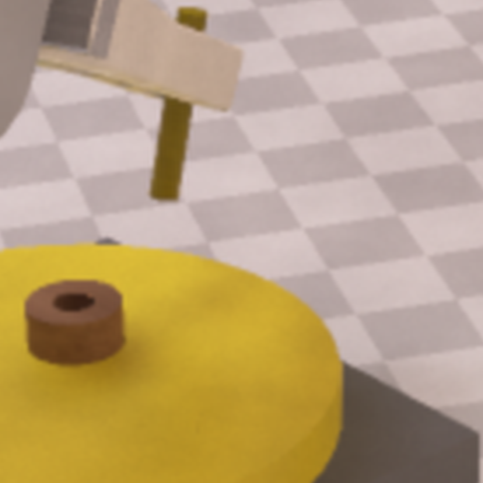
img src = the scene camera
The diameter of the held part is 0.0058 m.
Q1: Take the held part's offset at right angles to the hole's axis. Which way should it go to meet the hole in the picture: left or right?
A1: Left

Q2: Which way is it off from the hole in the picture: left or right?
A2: Right

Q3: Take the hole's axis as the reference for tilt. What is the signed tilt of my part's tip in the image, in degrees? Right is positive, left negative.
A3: -11°

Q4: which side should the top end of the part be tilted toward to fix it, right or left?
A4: left

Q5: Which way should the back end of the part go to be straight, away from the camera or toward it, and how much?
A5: Toward the camera, 6 degrees.

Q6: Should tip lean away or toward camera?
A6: away

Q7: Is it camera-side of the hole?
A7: No.

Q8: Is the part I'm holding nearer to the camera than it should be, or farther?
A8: It's farther than it should be.
